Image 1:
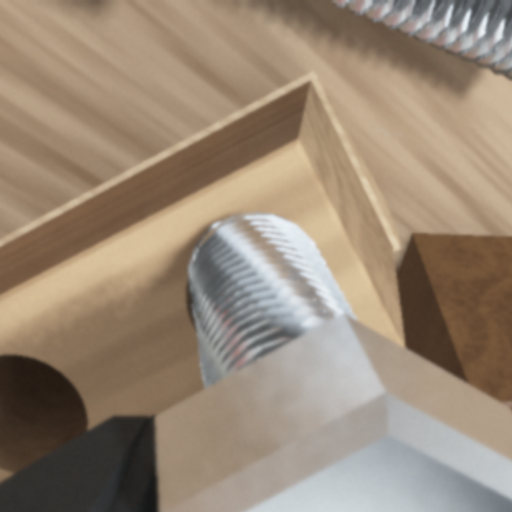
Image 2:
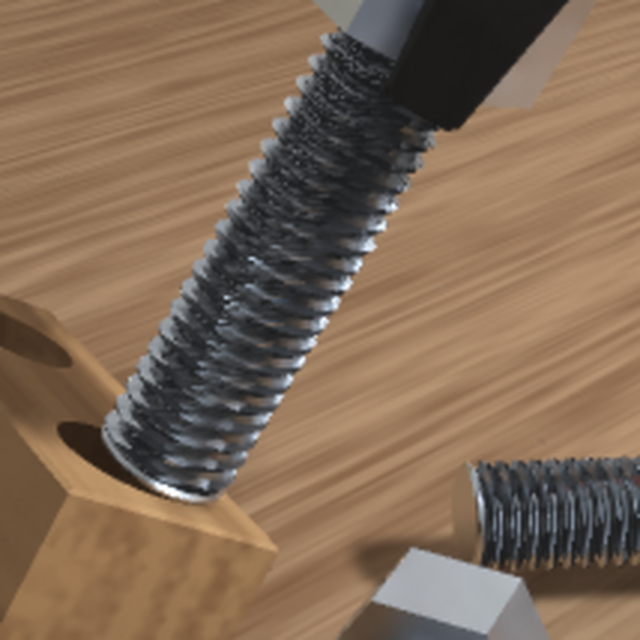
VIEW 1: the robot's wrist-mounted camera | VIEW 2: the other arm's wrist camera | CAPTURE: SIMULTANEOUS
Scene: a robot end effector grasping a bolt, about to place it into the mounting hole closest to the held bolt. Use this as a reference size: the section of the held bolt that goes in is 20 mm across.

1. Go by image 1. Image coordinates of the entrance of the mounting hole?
[256, 300]

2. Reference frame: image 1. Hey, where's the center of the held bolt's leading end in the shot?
[255, 275]

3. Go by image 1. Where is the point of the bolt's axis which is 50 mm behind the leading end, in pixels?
[304, 418]

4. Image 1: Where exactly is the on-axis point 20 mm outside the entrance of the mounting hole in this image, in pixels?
[244, 351]

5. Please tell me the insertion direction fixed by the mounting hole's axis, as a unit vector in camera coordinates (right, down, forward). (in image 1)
[0.00, -0.48, 0.88]

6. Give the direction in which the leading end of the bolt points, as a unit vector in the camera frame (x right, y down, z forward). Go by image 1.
[-0.18, -0.47, 0.86]

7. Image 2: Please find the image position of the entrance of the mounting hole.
[126, 460]

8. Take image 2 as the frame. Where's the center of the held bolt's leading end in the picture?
[161, 463]

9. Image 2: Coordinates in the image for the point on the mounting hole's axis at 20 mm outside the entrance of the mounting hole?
[192, 334]

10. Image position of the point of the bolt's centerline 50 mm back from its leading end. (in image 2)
[338, 159]

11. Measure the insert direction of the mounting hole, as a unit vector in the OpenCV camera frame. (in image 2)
[-0.46, 0.87, 0.15]

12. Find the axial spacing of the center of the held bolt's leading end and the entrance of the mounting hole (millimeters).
2 mm

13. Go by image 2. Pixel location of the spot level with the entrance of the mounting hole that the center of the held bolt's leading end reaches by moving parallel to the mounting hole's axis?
[155, 474]

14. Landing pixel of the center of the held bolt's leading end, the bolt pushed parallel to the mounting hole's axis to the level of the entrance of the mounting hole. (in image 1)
[256, 271]

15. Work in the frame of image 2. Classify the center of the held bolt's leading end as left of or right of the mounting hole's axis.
Right

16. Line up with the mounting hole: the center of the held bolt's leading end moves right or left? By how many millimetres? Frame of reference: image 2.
Left, 4 mm

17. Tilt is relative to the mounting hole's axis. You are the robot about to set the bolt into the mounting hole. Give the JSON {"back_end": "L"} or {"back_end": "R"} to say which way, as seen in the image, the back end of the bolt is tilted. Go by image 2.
{"back_end": "R"}

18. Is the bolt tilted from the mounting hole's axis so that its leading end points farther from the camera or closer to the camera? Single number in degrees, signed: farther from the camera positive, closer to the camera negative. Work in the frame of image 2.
+10

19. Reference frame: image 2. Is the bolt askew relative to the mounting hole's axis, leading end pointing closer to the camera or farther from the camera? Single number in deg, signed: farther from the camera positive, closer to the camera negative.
+10

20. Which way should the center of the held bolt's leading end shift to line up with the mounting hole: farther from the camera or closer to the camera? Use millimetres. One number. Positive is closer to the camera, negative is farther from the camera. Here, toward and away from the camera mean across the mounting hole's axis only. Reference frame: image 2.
+1

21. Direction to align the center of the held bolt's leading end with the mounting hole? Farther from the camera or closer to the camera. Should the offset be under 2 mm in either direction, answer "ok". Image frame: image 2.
ok

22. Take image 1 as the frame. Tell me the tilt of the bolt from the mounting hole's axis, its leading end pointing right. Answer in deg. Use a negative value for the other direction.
-10

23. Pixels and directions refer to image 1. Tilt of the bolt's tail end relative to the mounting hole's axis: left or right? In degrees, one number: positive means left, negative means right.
-10
